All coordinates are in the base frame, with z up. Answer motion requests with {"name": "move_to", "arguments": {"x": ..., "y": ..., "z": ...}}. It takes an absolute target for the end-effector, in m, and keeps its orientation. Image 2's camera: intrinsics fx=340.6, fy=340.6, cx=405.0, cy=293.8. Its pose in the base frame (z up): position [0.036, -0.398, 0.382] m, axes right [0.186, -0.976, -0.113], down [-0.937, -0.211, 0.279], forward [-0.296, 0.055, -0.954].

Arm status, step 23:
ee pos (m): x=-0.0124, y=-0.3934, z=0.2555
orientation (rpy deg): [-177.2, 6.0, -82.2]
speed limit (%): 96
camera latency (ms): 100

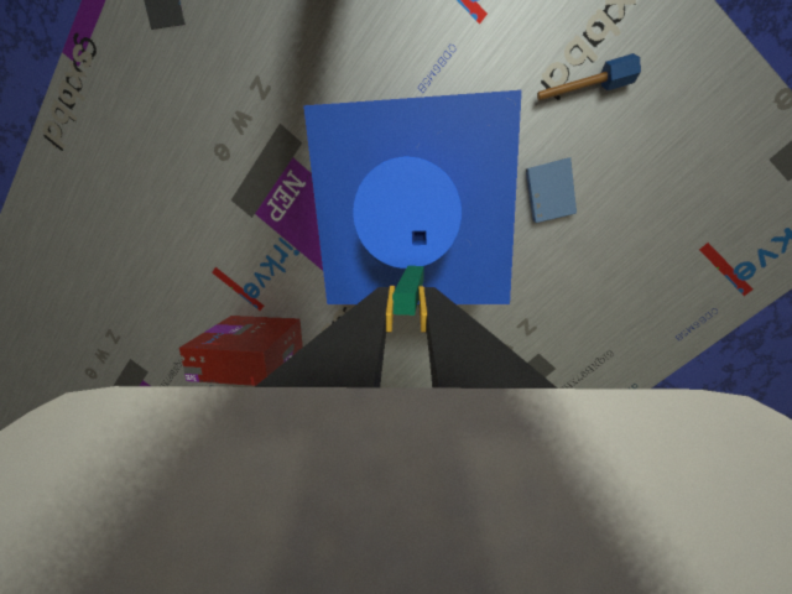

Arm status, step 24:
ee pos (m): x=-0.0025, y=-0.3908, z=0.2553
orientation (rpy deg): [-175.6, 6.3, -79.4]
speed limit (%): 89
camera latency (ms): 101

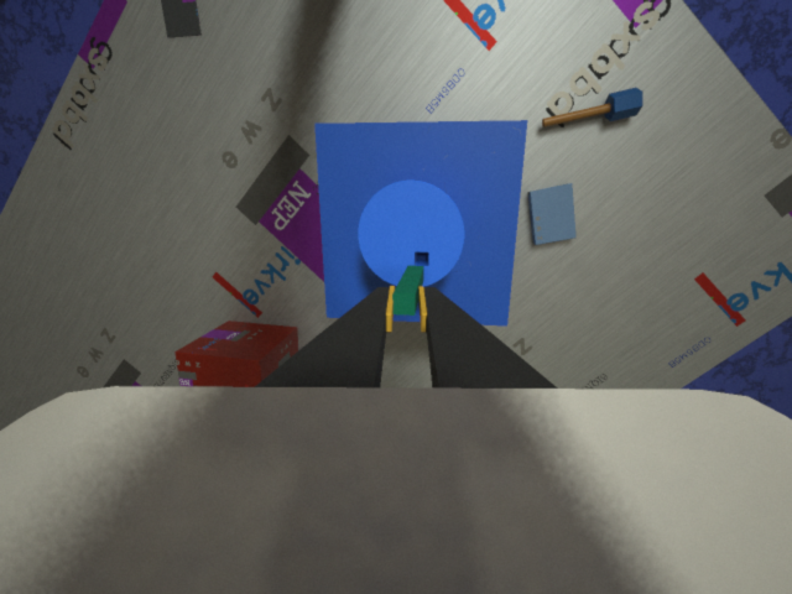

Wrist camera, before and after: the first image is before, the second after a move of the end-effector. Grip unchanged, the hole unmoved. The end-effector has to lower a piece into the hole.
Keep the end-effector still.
{"name": "move_to", "arguments": {"x": -0.0025, "y": -0.3908, "z": 0.2553}}

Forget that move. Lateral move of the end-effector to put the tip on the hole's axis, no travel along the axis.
{"name": "move_to", "arguments": {"x": -0.0025, "y": -0.3910, "z": 0.2553}}

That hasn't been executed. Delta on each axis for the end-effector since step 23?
x=0.0099, y=0.0026, z=-0.0002
